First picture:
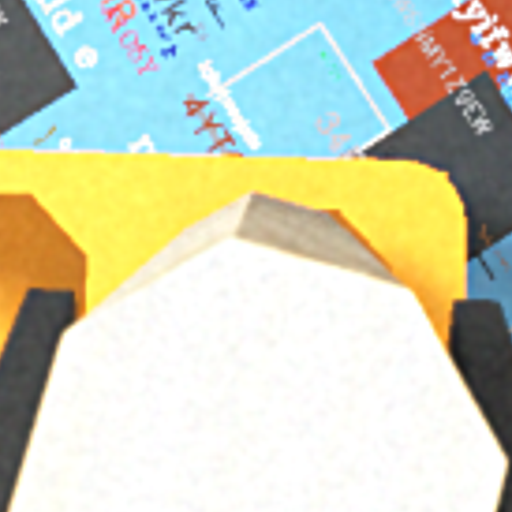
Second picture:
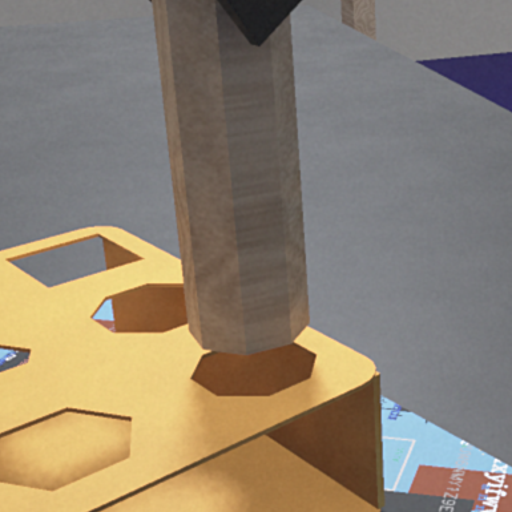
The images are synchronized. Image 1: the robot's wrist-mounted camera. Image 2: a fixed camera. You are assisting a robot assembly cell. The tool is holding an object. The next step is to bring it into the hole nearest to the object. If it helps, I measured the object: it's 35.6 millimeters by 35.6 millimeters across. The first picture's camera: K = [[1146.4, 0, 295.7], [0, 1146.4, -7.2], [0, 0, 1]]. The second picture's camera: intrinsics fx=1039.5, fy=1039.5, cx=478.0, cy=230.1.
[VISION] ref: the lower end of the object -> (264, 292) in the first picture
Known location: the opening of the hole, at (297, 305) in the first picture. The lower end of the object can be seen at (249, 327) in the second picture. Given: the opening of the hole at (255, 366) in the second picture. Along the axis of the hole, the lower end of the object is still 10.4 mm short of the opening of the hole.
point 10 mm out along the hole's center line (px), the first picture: (298, 312)
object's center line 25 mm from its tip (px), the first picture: (263, 310)
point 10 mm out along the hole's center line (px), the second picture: (252, 338)
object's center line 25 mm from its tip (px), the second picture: (243, 256)
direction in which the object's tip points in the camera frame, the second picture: [0.00, 0.93, 0.37]
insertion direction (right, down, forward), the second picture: [0.00, 0.93, 0.37]
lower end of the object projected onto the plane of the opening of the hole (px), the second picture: (252, 355)
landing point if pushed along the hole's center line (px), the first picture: (264, 286)

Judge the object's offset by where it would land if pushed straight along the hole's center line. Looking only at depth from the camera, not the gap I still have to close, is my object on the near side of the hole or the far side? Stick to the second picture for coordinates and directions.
It's on the far side.

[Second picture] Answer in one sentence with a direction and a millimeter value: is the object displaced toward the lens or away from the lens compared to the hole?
It is displaced 7 mm away from the lens.

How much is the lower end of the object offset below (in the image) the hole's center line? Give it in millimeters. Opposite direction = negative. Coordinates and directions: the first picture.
-4

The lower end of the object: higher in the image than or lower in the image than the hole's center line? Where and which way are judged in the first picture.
higher
